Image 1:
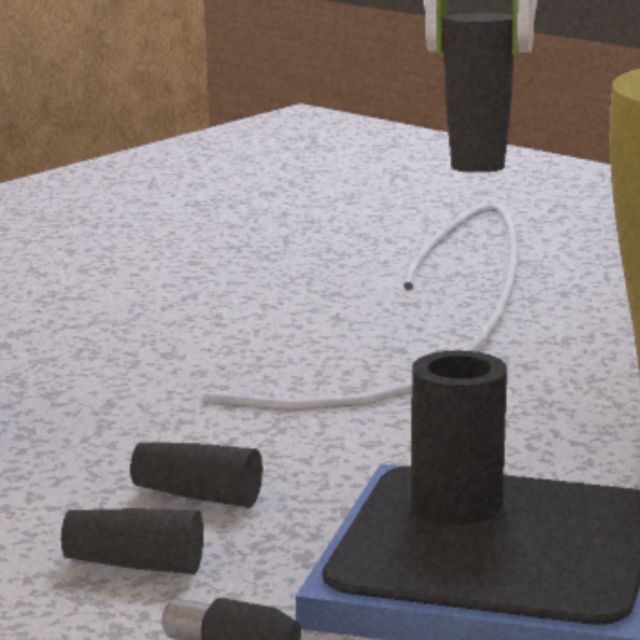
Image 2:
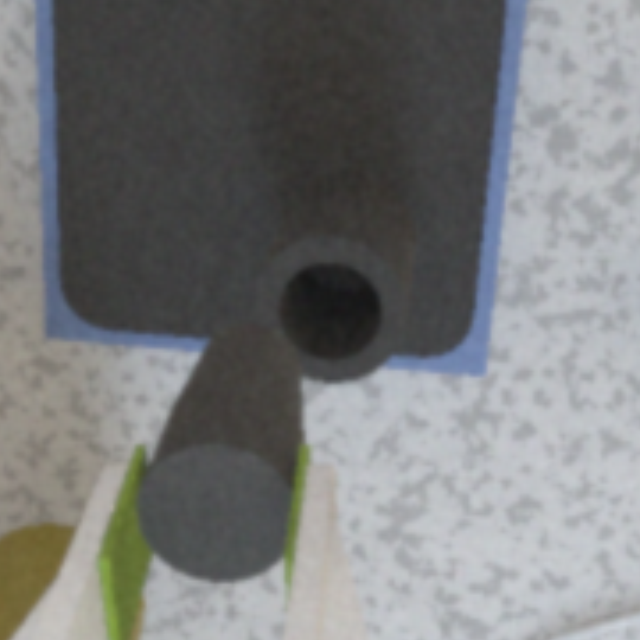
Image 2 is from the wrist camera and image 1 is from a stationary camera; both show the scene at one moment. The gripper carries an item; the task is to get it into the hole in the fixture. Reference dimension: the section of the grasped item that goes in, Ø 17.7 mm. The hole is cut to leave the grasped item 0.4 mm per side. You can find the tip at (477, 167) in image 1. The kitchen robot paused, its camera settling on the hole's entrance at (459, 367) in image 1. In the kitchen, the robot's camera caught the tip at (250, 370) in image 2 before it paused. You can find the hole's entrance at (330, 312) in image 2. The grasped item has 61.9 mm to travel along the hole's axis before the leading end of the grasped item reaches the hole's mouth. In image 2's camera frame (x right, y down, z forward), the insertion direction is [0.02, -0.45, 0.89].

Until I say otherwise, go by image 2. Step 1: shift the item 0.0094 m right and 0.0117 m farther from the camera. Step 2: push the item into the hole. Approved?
No. Tilt the item's rear end 2 degrees left and 3 degrees closer to the camera, pivoting on its tip. Then make that move, and guide it straight in.
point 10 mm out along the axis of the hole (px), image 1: (460, 334)
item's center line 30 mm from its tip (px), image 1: (478, 50)
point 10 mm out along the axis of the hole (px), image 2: (326, 332)
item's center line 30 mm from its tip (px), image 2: (225, 479)
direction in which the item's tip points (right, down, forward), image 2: [0.00, -0.51, 0.86]
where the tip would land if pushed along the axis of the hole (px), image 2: (296, 235)
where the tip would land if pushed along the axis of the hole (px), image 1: (472, 386)
